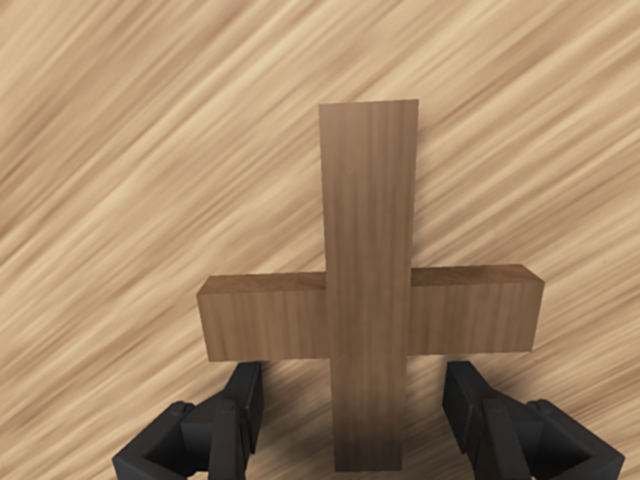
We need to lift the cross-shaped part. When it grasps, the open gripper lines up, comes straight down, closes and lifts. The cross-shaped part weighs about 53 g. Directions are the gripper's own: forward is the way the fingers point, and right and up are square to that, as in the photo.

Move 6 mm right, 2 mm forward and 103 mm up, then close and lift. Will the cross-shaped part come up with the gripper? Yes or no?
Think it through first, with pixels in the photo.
Open fingertips: [256, 98] and [498, 93]
Their height above the table: 6 mm
Way in: clear.
The fingers overlap it by 8 mm from their tips.
Width at the pads: 26 mm
Once gripped, the pads press on it head-on.
Weight: about 53 g
Center of mass: [365, 312], 67 mm horizontally from the middle of where it's gripped
The pads can hold that.
Answer: Yes

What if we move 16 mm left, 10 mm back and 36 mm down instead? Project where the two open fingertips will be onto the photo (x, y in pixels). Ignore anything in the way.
[225, 475] and [402, 475]
